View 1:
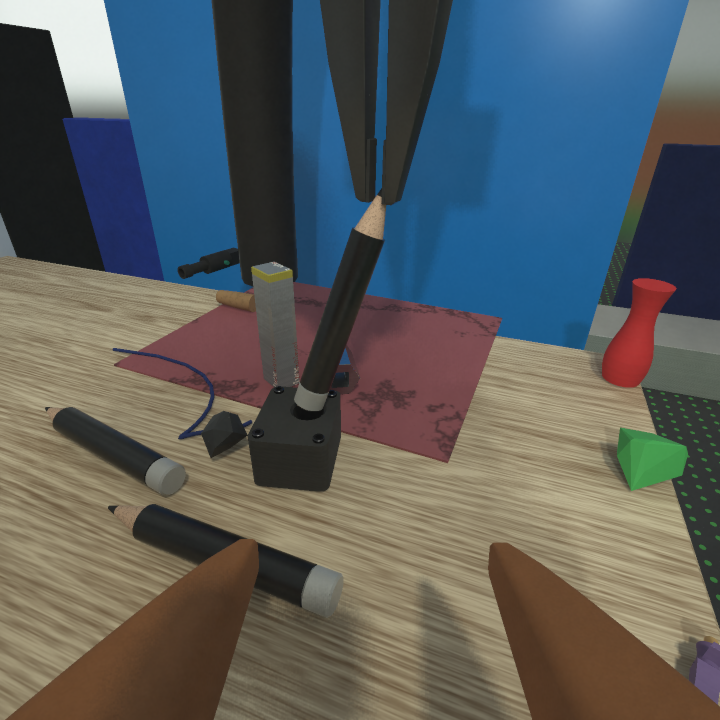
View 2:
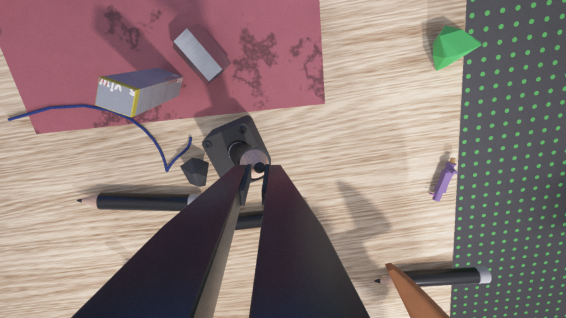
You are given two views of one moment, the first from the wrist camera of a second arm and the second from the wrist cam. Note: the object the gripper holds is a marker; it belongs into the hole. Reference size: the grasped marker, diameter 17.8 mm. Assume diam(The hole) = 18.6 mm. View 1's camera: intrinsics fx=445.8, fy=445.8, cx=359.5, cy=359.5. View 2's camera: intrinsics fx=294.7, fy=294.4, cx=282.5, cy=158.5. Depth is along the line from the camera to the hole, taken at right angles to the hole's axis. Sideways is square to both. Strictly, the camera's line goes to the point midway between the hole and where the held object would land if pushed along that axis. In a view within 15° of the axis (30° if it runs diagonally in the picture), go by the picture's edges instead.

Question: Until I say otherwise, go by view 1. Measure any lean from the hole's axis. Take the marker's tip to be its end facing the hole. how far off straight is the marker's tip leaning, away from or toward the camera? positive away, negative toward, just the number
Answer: -5°

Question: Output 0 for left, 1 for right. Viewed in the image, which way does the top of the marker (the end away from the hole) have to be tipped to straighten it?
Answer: 0
